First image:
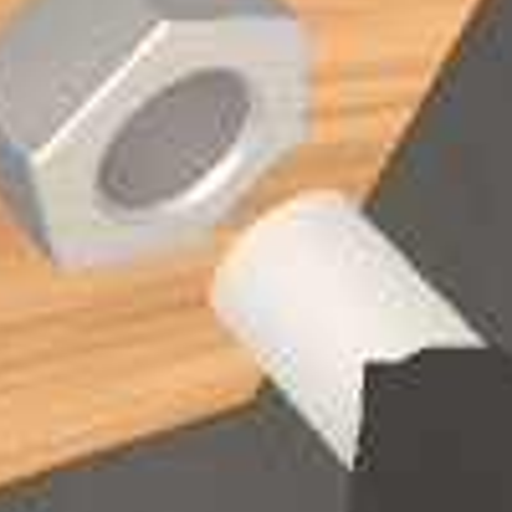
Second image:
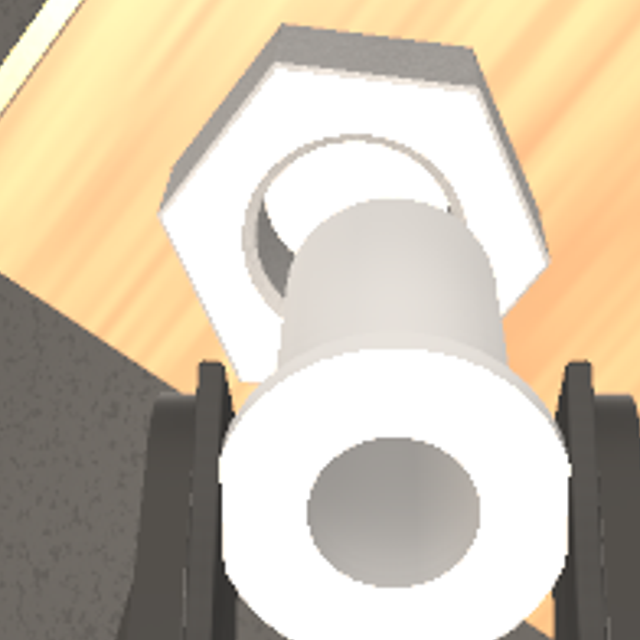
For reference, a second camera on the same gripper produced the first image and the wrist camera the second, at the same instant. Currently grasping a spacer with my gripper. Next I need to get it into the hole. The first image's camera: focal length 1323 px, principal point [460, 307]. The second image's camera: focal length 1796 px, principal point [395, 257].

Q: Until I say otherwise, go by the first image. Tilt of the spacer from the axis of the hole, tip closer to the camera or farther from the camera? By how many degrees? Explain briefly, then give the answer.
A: Tip at [281, 255]
10 mm back along its center line: [362, 345]
If it were straight, that would be at [363, 344]
The difference has a component of 0.1 px closer to the camera
At about 4.88 px/mm, that's 0.1 / 4.88 = 0.0 mm
Its back end leans asin(0.0 / 10) = 0° that way
=> 0 deg
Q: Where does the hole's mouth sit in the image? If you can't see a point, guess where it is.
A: [182, 149]
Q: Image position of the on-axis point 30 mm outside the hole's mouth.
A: [430, 420]
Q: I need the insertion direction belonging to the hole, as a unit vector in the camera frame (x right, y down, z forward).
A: [-0.65, -0.68, 0.34]
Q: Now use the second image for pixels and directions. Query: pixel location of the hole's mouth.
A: [355, 241]
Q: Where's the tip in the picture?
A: [391, 296]
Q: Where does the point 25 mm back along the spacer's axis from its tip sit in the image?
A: [393, 492]
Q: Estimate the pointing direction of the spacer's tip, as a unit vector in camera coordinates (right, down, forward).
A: [-0.01, -0.38, 0.93]
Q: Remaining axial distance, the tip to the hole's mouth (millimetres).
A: 11.3 mm
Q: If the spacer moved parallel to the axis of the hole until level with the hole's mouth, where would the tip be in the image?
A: [390, 231]
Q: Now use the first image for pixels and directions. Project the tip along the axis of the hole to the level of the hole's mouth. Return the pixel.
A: [195, 161]
